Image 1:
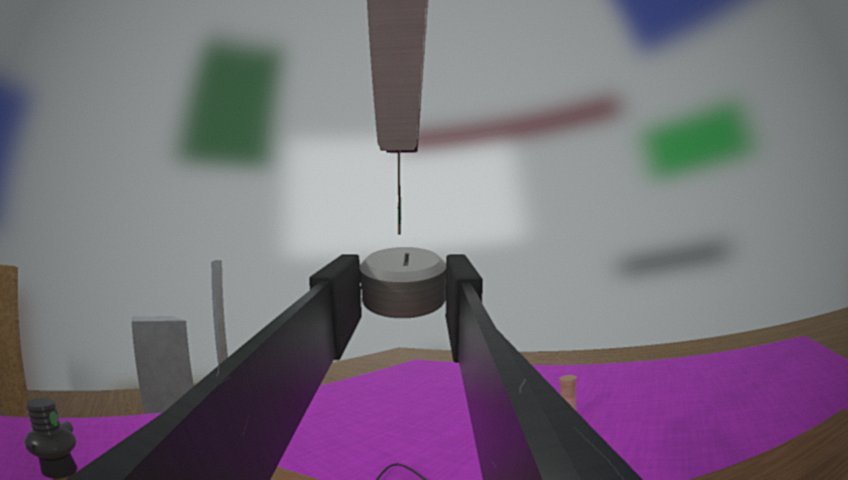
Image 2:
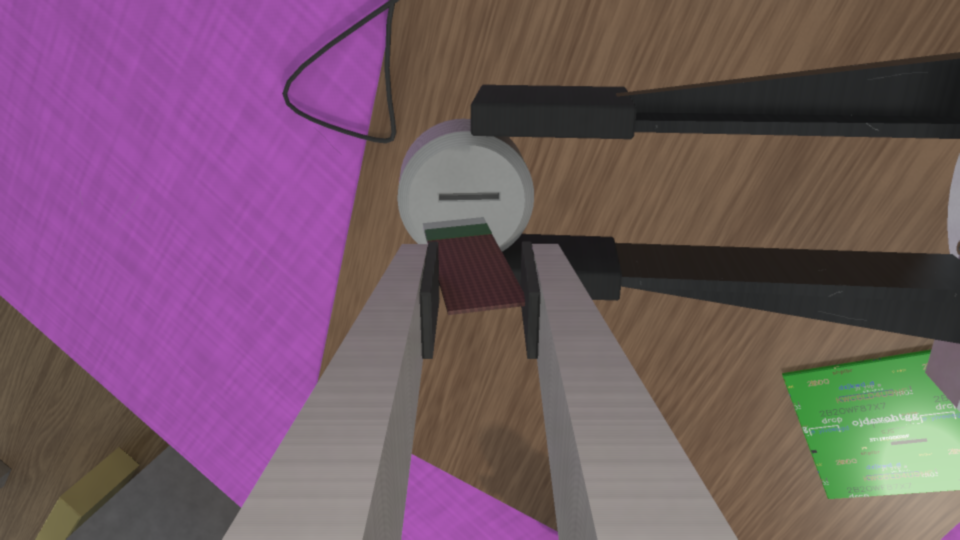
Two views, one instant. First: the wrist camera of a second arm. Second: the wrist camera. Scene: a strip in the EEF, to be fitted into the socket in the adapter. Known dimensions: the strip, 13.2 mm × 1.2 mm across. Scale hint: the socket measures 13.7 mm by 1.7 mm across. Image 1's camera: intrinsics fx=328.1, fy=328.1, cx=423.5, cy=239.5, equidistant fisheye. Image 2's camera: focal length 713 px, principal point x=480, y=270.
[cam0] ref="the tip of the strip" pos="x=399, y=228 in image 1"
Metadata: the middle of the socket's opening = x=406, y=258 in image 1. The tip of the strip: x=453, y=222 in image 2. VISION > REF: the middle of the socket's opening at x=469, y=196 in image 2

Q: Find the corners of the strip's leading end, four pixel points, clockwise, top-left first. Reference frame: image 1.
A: x=398, y=222, x=401, y=222, x=401, y=235, x=397, y=235
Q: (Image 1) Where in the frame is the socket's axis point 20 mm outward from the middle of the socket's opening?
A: x=405, y=203
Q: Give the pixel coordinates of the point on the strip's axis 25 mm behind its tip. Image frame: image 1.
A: x=399, y=159
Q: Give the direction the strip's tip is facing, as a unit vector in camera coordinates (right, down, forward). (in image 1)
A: [-0.01, 0.92, 0.38]
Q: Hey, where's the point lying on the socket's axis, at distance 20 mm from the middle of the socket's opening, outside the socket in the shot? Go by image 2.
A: x=474, y=227
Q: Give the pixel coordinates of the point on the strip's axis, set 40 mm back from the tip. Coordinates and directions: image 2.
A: x=486, y=302
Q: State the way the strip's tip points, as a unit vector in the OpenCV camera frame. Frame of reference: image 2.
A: [-0.17, -0.39, 0.91]
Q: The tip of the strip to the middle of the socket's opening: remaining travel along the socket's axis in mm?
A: 10 mm
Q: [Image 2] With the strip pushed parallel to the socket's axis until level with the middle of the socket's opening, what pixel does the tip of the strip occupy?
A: x=452, y=207
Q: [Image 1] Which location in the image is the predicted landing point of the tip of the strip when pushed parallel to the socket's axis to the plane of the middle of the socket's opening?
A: x=400, y=255
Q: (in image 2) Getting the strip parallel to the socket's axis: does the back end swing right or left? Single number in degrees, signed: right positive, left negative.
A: -6
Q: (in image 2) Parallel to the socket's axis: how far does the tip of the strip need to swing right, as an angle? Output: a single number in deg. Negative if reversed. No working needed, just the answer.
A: 6
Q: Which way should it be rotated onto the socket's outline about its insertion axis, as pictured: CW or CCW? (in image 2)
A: CW
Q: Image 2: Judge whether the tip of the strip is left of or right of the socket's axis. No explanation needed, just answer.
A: left
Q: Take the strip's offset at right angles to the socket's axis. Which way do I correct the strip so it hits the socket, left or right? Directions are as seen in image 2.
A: right
